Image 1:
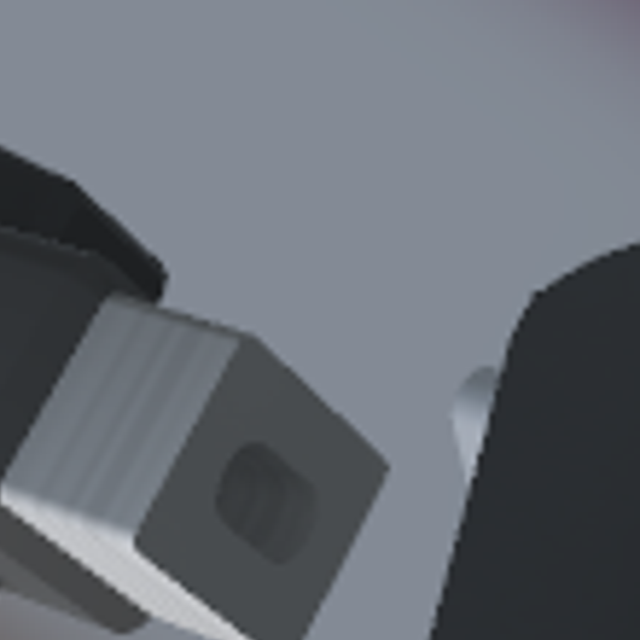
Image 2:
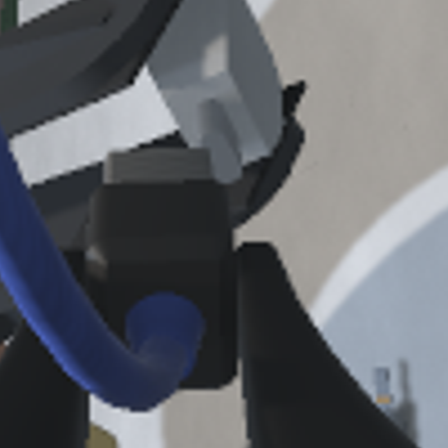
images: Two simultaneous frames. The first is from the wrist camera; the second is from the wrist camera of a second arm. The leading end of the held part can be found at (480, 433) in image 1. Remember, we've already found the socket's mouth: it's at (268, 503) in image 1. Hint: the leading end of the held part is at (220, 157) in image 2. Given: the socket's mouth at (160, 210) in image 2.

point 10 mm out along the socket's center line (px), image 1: (426, 558)
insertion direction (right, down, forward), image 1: [-0.83, -0.16, 0.53]
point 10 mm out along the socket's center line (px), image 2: (159, 170)
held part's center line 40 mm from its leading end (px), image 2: (204, 20)
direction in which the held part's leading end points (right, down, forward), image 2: [0.00, 0.32, -0.95]
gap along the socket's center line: 8 mm
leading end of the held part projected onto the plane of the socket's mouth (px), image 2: (224, 188)
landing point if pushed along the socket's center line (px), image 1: (358, 395)
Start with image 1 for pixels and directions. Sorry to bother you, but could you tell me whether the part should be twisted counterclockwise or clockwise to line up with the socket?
Counterclockwise
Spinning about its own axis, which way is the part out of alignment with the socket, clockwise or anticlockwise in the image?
It's out clockwise.
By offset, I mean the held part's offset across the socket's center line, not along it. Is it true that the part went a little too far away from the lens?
Yes
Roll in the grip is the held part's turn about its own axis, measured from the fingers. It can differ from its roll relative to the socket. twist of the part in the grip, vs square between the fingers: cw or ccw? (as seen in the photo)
ccw
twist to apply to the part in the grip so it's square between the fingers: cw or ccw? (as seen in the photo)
cw
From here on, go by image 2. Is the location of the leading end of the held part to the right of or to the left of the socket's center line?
right
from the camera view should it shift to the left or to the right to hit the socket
to the left
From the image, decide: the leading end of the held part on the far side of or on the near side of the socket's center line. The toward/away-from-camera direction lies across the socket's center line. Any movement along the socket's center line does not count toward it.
near side
